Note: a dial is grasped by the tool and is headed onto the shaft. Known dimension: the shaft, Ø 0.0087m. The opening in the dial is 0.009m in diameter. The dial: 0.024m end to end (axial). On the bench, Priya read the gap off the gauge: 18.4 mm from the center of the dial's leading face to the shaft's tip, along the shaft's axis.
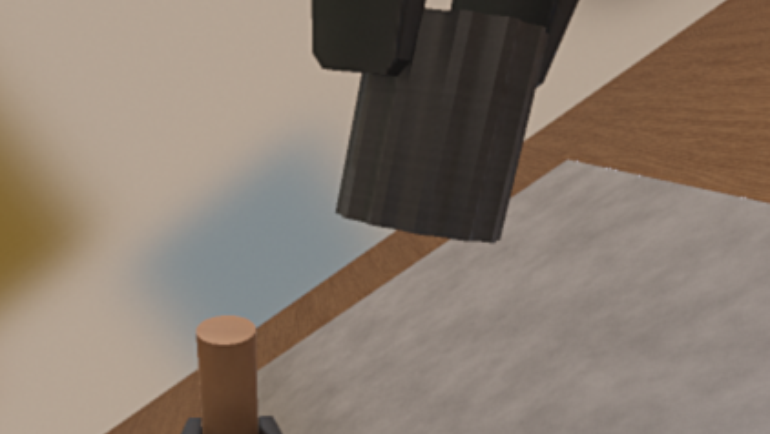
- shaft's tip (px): [225, 329]
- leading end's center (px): [415, 226]
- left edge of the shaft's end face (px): [196, 329]
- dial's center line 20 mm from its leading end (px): [451, 57]
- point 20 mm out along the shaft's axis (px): [219, 198]
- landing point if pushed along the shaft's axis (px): [406, 355]
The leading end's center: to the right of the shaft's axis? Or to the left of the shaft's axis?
right
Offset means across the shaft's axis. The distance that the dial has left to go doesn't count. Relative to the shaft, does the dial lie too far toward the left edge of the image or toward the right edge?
It lies too far toward the right edge.
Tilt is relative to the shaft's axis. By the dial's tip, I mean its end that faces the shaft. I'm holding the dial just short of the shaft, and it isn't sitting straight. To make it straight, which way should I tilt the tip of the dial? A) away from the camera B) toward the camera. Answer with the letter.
A
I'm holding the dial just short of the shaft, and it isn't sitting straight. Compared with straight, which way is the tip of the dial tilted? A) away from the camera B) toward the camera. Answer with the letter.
B
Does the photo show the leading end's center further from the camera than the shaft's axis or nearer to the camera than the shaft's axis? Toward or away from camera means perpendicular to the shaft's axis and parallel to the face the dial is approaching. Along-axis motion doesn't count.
nearer
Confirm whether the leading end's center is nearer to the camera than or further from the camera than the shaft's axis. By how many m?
nearer, 0.0064 m
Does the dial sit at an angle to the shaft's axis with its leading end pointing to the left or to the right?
left
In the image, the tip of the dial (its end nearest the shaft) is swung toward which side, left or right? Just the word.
left
